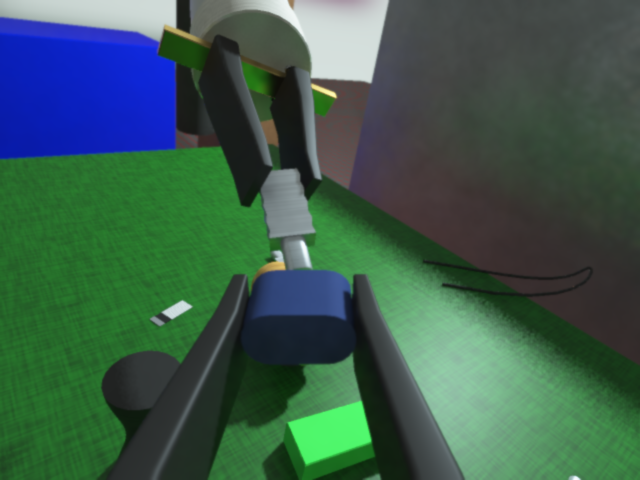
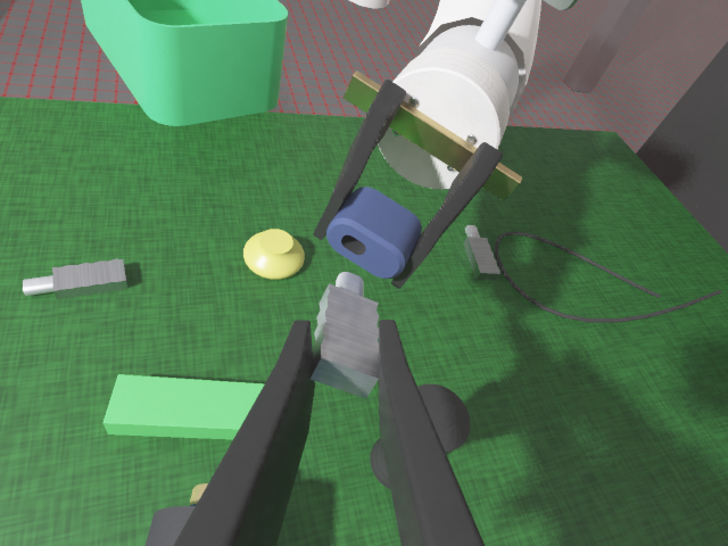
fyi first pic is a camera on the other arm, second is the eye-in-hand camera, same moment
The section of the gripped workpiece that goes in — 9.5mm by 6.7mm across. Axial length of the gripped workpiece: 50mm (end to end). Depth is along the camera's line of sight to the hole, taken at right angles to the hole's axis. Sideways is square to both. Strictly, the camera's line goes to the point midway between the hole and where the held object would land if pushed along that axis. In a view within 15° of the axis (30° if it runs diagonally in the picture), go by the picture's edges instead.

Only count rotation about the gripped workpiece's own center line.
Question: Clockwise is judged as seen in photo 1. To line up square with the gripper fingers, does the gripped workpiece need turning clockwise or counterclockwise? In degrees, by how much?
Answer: clockwise, 25 degrees

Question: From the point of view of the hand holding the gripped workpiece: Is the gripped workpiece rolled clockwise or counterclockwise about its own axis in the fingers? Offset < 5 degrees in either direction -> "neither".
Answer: clockwise

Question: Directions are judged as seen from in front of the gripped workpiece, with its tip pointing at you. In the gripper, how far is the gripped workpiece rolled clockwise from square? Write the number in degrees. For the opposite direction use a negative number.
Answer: -25
